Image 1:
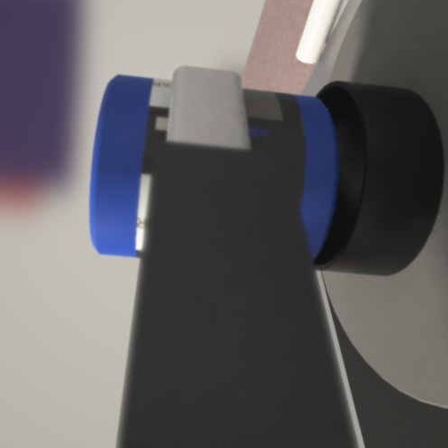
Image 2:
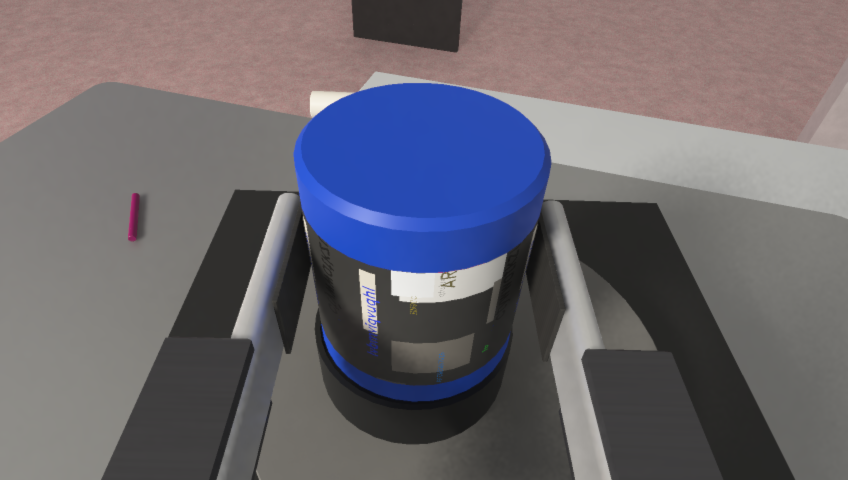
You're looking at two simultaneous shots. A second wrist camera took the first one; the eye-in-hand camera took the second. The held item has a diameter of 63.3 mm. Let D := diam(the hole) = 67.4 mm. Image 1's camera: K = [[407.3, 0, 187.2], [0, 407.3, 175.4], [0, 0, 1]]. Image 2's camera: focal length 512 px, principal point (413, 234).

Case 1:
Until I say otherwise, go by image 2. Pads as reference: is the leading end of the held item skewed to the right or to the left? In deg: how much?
0°

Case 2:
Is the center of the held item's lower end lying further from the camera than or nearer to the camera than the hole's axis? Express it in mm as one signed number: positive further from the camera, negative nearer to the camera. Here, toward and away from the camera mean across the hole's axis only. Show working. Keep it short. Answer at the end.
Image 2: leading end at (416, 319), hole at (414, 318)
Image 1: leading end at (303, 184), hole at (319, 175)
Let g be the gap along the axis, d the offset away from image 2's camera, and s the offset to the right in image 2
s ≈ 0.8 mm
In image 2 it looks -0.3 mm out along the axis: 0.61 g + 0.79 d = -0.3
In image 1 it looks 5.4 mm out along the axis: 0.93 g + 0.27 d - 0.24 s = 5.4
Solving: g = 7.9 mm, d = -6.5 mm
Final answer: -6.5

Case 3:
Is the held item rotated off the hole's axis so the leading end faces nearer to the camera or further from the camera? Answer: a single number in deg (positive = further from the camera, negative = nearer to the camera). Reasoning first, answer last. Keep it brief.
If it were straight, the held item would be seen about 38° from end-on
It's seen about 38° from end-on
Its rear end leans 38 - 38 = 0°
Final answer: 0

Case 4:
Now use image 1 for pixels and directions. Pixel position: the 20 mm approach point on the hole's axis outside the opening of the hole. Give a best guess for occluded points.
(268, 170)

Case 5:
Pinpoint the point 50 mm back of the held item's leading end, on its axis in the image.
(167, 170)

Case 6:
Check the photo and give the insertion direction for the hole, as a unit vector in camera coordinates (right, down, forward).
[0.99, 0.10, 0.06]

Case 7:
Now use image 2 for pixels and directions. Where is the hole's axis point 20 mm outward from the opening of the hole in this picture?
(415, 281)

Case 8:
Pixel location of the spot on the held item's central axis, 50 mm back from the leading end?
(420, 207)

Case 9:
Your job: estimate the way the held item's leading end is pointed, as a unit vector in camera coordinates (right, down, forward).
[-0.02, 0.73, 0.68]

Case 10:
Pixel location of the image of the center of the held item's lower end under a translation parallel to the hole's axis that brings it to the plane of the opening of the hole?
(415, 333)

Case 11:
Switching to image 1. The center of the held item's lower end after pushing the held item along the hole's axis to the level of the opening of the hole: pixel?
(324, 186)

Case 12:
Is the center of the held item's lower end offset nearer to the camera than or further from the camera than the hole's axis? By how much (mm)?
nearer, 5.3 mm

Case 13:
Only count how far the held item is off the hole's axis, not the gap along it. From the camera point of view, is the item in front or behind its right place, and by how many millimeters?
In front, 5.3 mm

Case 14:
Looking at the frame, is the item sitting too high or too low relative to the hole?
Too low

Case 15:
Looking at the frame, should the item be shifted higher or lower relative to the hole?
Higher
